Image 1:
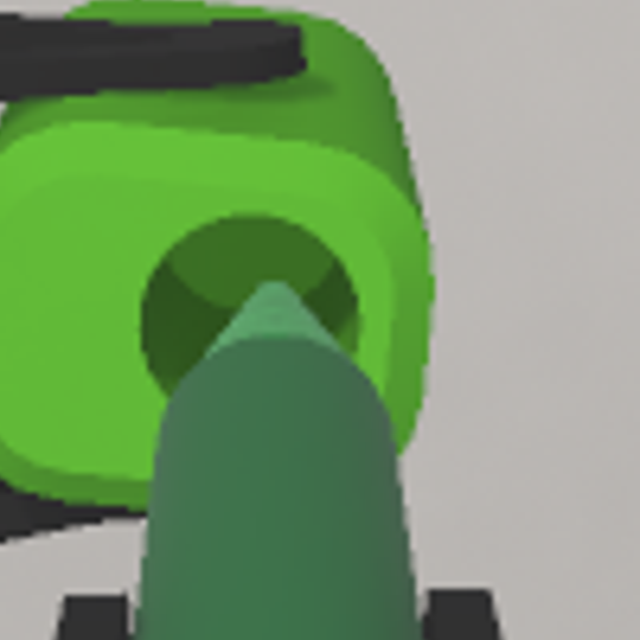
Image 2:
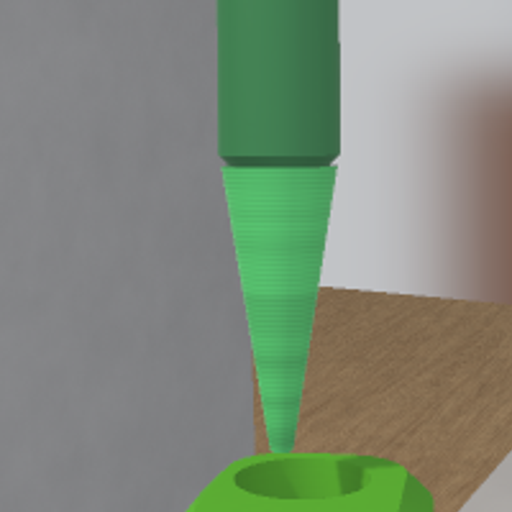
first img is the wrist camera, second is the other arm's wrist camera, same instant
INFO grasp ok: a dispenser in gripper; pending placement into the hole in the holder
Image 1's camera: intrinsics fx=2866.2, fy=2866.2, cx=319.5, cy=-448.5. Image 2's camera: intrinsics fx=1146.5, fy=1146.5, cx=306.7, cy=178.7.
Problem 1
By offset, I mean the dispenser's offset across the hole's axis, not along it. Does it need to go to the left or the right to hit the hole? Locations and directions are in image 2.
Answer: right
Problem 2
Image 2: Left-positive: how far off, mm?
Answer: 1.9 mm
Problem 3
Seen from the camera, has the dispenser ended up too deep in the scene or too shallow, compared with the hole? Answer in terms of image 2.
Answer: Too deep
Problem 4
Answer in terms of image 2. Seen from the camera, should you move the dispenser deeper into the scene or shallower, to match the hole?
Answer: Shallower
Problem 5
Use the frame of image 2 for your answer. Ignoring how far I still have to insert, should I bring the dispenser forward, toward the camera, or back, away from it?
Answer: I should bring it forward.
